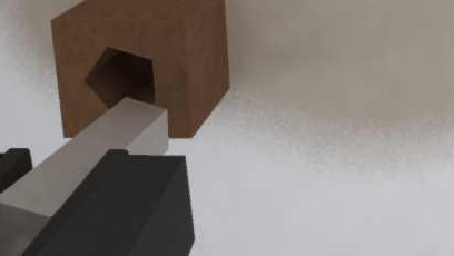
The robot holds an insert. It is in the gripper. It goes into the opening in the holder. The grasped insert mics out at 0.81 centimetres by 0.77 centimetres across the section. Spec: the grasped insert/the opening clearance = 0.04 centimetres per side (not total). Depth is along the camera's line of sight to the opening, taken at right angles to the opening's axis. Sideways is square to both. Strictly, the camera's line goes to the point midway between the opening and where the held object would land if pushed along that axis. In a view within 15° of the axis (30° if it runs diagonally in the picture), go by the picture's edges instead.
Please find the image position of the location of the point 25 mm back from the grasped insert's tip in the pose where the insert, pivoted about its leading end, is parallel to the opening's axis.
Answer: (27, 249)
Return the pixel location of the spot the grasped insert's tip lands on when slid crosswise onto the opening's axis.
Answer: (103, 97)
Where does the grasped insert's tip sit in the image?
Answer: (138, 129)
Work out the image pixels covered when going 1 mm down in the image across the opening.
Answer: 8.1
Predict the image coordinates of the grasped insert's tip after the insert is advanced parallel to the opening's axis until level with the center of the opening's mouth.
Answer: (155, 111)
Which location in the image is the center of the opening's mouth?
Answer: (122, 80)
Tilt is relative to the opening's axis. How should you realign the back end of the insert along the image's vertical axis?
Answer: Tilt it down
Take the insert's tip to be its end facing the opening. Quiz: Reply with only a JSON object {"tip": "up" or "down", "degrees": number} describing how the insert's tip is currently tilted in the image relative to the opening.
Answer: {"tip": "down", "degrees": 3}
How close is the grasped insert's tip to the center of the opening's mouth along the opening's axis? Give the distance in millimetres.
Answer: 5 mm
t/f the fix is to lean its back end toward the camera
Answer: false
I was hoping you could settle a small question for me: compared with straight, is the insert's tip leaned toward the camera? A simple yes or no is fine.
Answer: No
